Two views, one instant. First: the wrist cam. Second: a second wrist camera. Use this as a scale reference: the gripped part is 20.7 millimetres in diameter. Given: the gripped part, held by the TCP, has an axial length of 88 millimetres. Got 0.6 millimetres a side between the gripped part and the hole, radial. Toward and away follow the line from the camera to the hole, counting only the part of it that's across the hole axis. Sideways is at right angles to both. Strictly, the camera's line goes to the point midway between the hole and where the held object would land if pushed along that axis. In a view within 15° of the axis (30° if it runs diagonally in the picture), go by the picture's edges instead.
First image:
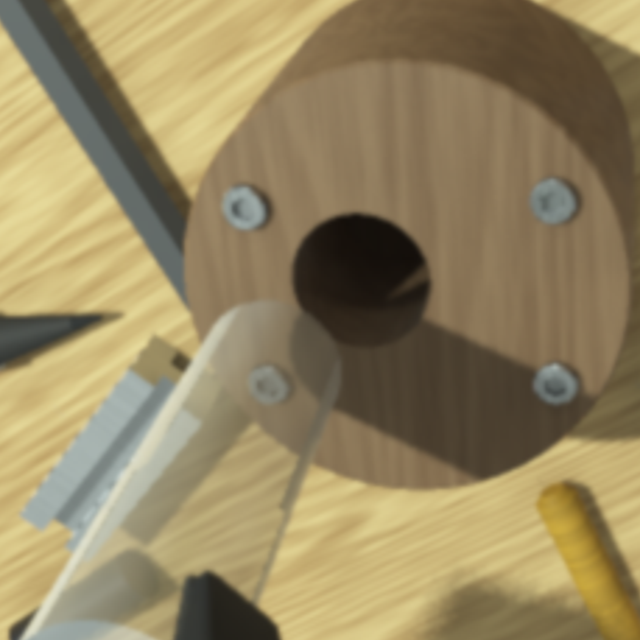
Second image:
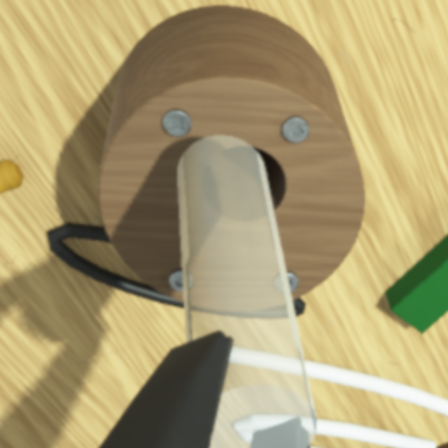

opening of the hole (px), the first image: [361, 282]
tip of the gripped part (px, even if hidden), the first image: [273, 364]
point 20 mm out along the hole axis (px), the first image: [338, 334]
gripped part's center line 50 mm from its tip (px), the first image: [195, 524]
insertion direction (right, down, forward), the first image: [0.12, -0.56, 0.82]
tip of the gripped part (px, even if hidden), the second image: [221, 173]
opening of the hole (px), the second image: [244, 184]
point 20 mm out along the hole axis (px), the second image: [248, 222]
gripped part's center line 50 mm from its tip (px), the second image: [237, 296]
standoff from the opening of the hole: 16 mm
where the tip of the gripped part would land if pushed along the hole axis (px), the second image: [220, 143]
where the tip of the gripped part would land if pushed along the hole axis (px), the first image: [295, 321]

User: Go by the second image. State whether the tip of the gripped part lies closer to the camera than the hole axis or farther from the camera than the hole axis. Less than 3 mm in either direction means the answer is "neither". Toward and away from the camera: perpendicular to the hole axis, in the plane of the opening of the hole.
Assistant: closer

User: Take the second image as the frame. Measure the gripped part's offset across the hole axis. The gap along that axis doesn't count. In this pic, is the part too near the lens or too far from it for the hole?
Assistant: Too near

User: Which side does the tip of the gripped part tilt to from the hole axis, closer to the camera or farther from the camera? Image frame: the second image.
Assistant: closer

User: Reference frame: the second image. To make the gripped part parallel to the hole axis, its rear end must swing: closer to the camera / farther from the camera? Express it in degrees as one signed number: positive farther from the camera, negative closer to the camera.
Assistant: -2

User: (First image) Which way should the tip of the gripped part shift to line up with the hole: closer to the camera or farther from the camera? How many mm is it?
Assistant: closer, 11 mm
